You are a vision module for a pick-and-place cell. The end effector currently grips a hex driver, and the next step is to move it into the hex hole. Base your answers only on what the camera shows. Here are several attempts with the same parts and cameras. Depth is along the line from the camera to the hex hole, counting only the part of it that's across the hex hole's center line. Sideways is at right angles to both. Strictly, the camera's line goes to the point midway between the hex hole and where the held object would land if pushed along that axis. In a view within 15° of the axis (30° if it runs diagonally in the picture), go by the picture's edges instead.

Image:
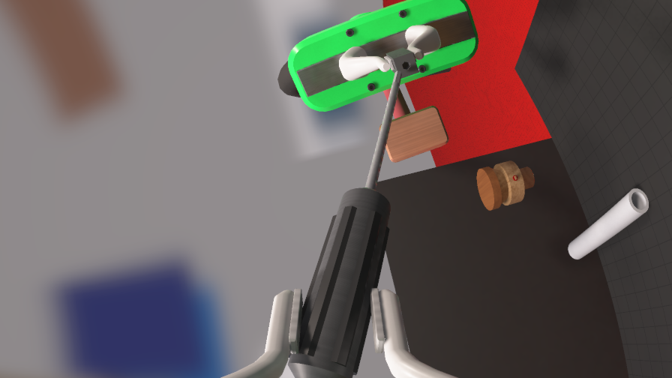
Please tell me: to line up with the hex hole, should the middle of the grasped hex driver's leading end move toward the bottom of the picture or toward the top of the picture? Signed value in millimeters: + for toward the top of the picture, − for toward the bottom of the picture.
3.3
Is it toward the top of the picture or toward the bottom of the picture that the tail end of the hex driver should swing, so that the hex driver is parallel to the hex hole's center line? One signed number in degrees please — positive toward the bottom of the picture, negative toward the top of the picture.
-21

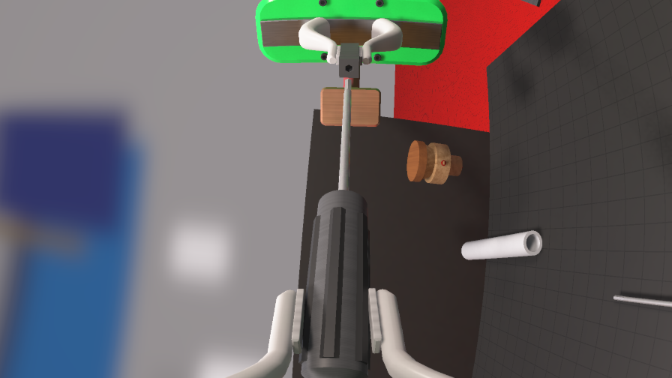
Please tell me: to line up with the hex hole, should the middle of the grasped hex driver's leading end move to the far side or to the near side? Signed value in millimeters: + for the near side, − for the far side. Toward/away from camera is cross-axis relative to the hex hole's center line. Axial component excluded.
2.4
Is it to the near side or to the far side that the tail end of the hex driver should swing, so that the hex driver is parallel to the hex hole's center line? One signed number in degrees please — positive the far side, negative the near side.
-3

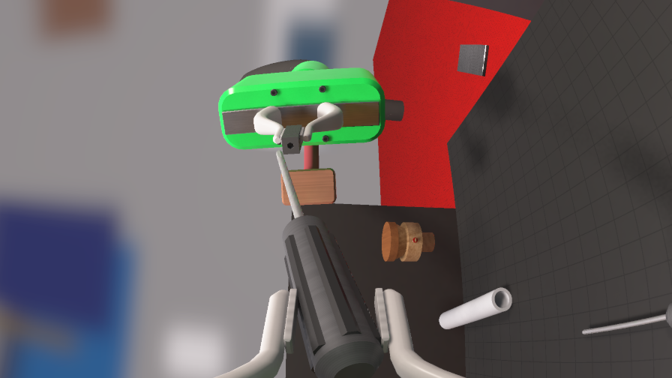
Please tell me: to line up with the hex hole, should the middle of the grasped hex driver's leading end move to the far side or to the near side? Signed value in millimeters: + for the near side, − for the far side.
-2.4
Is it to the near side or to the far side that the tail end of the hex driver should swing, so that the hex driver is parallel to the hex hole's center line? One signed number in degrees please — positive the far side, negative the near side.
6

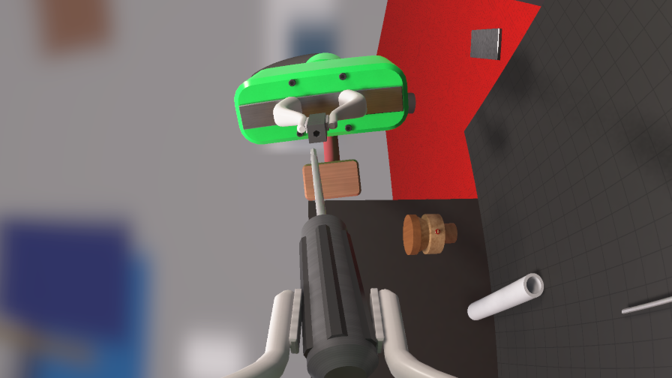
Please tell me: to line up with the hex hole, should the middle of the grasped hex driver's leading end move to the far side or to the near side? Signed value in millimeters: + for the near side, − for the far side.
5.2
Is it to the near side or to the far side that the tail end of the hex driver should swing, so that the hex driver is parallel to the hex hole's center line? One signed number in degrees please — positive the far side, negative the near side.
2

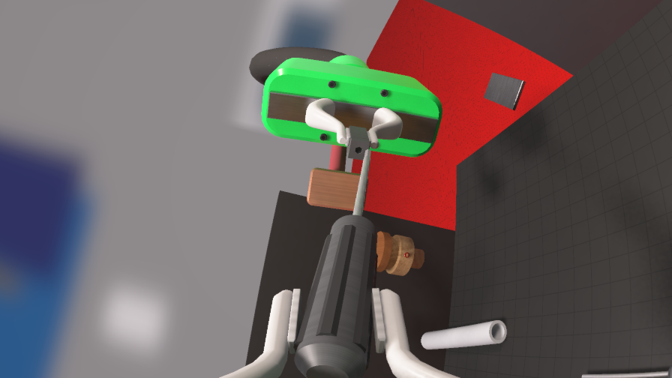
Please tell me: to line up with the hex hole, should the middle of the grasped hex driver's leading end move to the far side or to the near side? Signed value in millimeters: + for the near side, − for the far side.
1.4
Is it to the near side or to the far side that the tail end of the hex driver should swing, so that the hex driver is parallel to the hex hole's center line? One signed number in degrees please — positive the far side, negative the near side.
4
